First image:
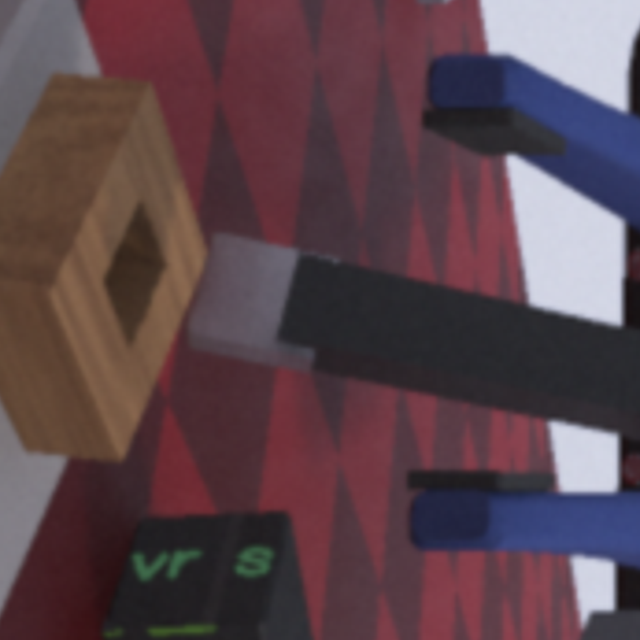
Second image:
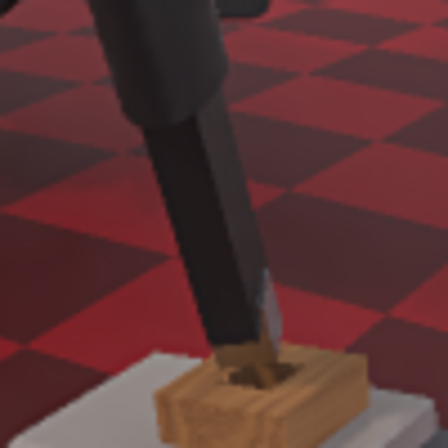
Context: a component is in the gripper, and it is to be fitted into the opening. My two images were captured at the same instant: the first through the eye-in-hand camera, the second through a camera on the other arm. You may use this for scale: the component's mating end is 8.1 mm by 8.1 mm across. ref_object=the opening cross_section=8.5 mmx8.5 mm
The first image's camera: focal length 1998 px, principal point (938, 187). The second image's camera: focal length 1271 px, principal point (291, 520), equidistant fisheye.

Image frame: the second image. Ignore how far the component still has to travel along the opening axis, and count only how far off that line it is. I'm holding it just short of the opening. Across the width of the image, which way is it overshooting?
To the left.

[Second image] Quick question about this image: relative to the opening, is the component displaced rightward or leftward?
It's displaced leftward.

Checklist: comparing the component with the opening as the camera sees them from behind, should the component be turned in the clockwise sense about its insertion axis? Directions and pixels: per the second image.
Yes

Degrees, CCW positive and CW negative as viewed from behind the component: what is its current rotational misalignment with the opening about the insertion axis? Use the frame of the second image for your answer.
26°

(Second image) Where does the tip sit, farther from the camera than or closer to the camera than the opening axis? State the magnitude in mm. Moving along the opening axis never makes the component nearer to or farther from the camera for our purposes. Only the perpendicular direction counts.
Closer, 1.4 mm

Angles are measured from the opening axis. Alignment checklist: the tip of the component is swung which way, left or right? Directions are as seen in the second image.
right

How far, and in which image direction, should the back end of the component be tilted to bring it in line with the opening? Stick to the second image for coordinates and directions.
7° to the right

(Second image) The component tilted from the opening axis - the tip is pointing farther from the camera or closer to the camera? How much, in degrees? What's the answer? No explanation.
Farther, 17°

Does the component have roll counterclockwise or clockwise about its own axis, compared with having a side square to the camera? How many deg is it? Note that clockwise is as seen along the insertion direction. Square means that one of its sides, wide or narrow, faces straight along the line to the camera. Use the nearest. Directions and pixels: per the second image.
Unclear from this view: somewhere between 25° clockwise and 10° counterclockwise. I'd look again from closer, or from another side.
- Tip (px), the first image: (199, 290)
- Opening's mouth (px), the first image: (136, 272)
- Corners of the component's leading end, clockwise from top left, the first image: (212, 233), (213, 252), (187, 344), (185, 329)
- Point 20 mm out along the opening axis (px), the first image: (390, 298)
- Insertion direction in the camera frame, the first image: [-1.00, -0.10, 0.00]
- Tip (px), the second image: (251, 347)
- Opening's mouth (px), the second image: (260, 374)
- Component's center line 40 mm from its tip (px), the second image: (177, 88)
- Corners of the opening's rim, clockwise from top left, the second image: (217, 381), (253, 358), (303, 366), (269, 390)
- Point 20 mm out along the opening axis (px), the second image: (244, 234)
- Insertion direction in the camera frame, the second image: [0.10, 0.86, 0.49]
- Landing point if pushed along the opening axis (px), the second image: (255, 378)
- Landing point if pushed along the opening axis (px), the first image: (141, 284)
